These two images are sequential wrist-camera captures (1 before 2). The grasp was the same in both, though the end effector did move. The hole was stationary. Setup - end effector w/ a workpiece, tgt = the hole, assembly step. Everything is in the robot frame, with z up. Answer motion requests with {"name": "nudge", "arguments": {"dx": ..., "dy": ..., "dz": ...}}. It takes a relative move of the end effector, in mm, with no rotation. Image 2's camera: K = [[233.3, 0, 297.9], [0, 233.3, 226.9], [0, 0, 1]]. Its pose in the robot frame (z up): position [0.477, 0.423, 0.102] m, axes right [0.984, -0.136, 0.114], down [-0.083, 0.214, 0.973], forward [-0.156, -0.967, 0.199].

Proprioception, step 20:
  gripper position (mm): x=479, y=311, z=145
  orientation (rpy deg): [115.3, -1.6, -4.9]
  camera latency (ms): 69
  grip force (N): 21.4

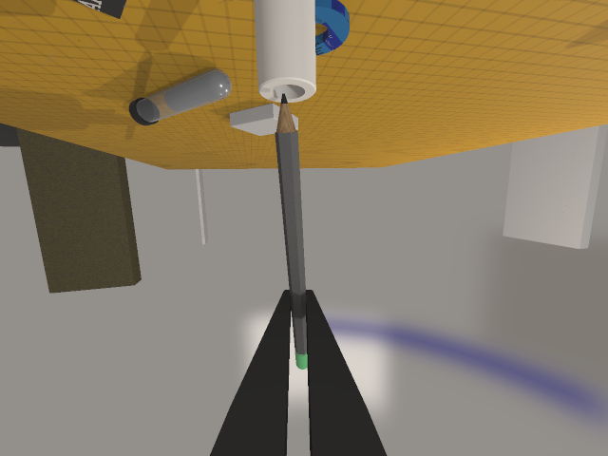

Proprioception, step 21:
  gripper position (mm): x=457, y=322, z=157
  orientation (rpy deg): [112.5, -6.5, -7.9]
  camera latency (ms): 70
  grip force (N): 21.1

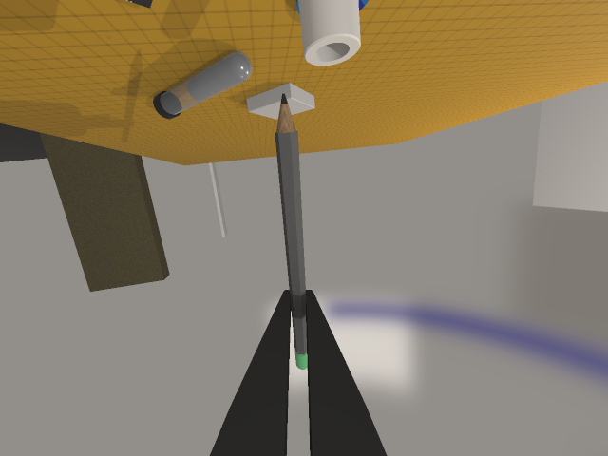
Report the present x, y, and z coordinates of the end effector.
x=457, y=322, z=157
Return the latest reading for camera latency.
70 ms
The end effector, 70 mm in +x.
{"name": "nudge", "arguments": {"dx": 70, "dy": 0, "dz": 0}}
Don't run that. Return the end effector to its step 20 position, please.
{"name": "nudge", "arguments": {"dx": 22, "dy": -11, "dz": -12}}
